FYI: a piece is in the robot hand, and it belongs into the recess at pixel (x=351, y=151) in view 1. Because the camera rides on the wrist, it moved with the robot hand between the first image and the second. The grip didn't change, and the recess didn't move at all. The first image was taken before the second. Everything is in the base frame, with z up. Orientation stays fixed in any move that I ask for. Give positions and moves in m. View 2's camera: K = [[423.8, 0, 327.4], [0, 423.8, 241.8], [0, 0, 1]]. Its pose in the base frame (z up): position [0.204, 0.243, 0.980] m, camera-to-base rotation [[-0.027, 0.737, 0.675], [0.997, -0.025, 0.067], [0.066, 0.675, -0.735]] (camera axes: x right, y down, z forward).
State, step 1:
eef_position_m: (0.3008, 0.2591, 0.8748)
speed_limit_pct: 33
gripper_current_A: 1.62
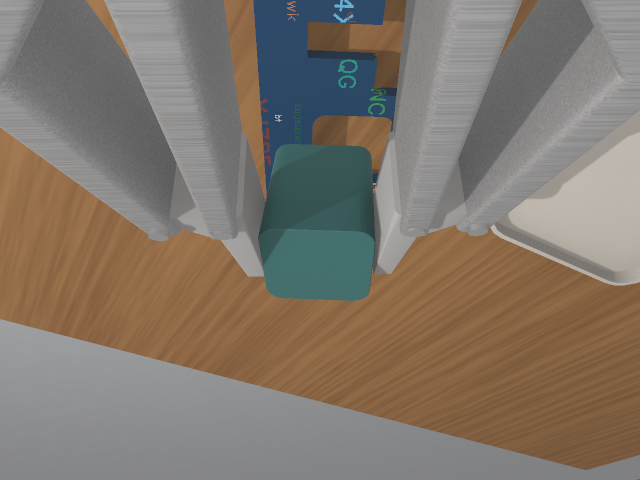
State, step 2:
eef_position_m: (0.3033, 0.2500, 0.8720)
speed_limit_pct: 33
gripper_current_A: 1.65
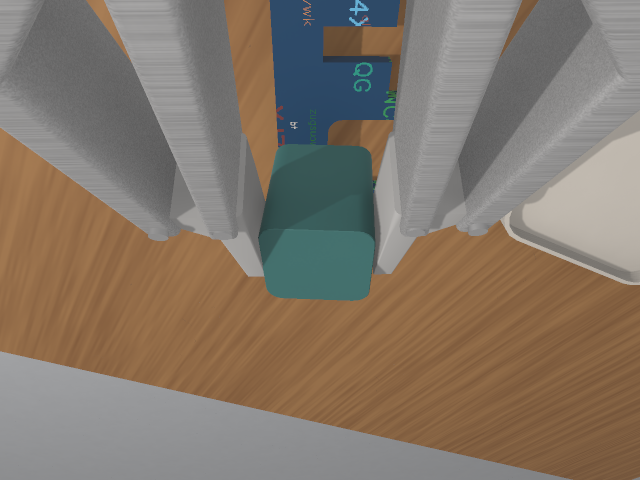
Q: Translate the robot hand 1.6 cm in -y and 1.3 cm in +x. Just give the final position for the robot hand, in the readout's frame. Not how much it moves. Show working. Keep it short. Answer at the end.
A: Now at (0.3033, 0.2500, 0.8720)
Move by (0.0130, -0.0160, 0.0000)
x: 0.3033 + 0.0130 = 0.3163
y: 0.2500 - 0.0160 = 0.2340
z: 0.8720 + 0.0000 = 0.8720
So: (0.3163, 0.2340, 0.8720)
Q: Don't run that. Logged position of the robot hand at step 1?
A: (0.3008, 0.2591, 0.8748)
